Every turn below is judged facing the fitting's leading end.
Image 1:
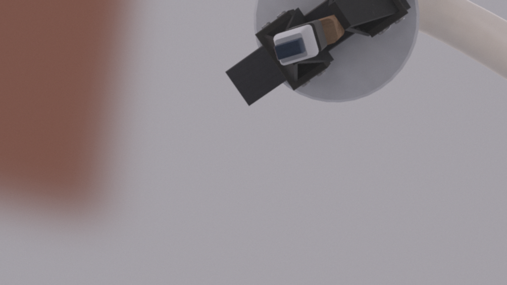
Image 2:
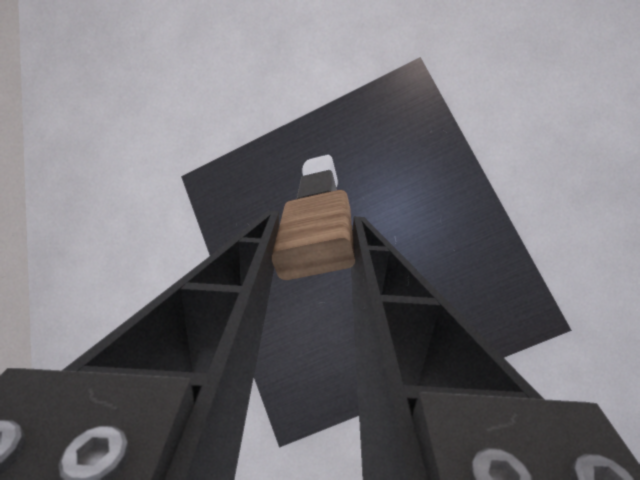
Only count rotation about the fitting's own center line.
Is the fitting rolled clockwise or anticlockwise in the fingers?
Clockwise
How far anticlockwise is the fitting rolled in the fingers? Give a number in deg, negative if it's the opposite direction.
-18
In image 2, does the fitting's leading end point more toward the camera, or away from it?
Away
